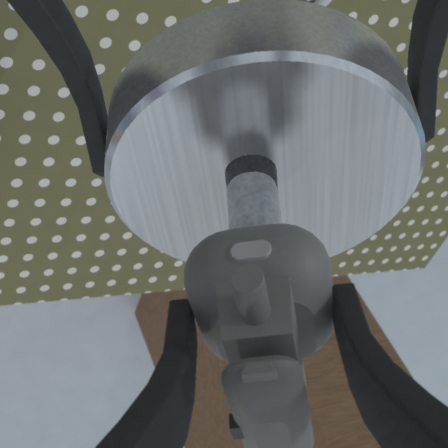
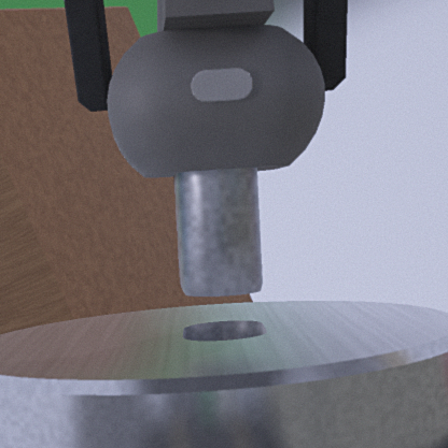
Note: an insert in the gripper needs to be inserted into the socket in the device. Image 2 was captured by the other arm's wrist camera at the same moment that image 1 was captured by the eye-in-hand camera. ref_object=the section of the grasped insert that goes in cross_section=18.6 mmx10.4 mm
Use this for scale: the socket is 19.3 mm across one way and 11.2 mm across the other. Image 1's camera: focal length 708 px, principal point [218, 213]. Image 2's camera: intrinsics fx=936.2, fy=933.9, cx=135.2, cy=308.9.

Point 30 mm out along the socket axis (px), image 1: [264, 302]
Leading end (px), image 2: [220, 289]
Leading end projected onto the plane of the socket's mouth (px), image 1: [251, 179]
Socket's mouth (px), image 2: [223, 330]

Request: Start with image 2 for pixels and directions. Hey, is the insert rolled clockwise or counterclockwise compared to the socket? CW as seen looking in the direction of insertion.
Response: Counterclockwise
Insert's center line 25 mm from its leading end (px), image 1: [262, 300]
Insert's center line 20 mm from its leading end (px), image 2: [212, 139]
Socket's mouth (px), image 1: [251, 185]
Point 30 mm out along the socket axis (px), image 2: [208, 108]
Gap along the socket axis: 5.8 mm

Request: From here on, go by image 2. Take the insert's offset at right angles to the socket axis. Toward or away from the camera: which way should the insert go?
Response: Away from the camera

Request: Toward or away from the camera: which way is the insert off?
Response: Toward the camera
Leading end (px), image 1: [254, 199]
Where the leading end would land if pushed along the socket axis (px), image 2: [223, 332]
